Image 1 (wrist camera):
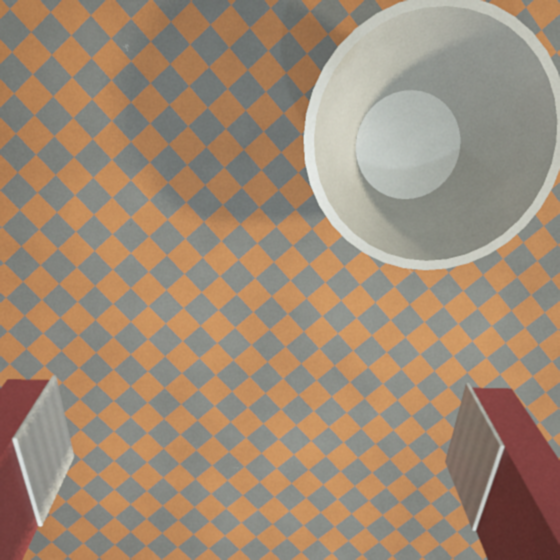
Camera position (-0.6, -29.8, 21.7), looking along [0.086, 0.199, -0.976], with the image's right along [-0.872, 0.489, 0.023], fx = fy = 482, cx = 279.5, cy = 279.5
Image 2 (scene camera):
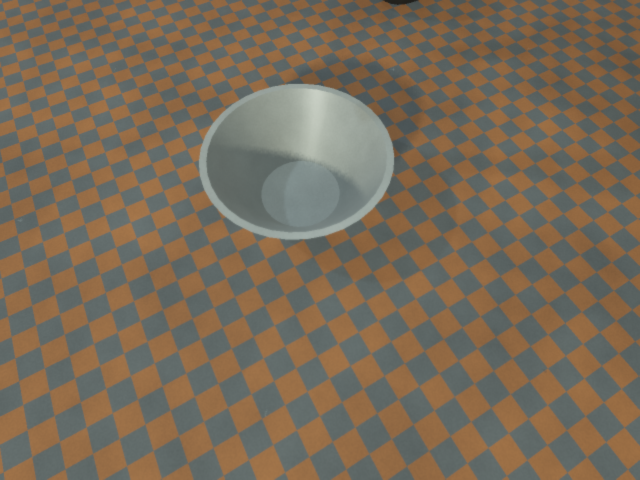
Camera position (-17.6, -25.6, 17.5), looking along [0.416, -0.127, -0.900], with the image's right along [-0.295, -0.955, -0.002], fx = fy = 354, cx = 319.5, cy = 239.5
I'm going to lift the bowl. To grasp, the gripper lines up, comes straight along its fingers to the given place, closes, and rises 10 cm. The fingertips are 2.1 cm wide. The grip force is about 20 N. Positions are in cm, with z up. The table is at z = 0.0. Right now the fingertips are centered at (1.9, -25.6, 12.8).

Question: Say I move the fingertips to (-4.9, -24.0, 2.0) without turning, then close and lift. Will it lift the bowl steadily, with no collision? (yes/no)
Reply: no
